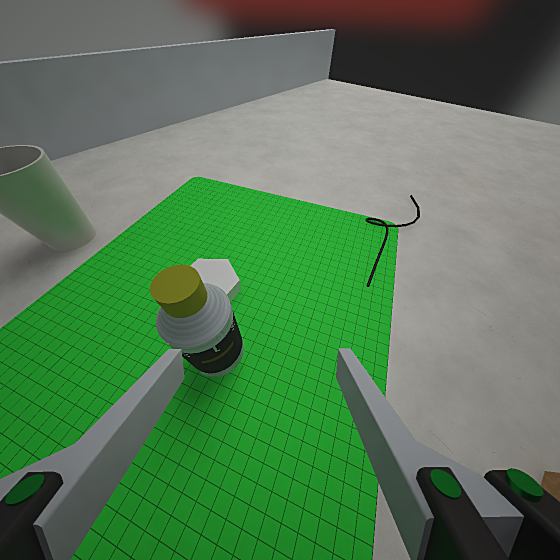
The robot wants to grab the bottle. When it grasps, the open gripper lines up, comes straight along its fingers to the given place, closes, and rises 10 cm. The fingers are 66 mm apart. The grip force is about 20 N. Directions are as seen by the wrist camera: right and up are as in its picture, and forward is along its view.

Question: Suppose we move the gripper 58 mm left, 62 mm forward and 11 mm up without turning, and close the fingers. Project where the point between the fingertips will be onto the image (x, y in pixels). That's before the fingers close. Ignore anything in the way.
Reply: (188, 315)

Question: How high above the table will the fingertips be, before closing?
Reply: 82 mm

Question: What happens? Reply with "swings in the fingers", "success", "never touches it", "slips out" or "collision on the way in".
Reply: success
